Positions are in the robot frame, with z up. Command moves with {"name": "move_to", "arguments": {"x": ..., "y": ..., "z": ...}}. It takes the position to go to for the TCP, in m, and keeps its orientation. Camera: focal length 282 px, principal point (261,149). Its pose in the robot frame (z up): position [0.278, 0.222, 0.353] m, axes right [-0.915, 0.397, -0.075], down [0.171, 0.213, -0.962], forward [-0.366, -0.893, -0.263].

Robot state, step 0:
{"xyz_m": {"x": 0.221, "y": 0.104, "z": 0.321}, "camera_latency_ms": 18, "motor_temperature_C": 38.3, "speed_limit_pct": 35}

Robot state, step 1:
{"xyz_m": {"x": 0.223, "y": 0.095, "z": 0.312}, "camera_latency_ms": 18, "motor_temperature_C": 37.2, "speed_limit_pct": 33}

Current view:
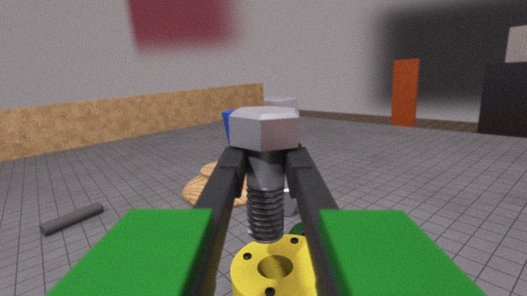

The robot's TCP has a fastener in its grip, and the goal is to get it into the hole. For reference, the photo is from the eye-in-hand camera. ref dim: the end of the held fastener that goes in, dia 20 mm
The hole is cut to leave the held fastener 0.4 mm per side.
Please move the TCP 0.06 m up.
{"name": "move_to", "arguments": {"x": 0.223, "y": 0.095, "z": 0.372}}
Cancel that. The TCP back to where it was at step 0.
{"name": "move_to", "arguments": {"x": 0.221, "y": 0.104, "z": 0.321}}
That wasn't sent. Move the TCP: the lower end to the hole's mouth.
{"name": "move_to", "arguments": {"x": 0.217, "y": 0.091, "z": 0.287}}
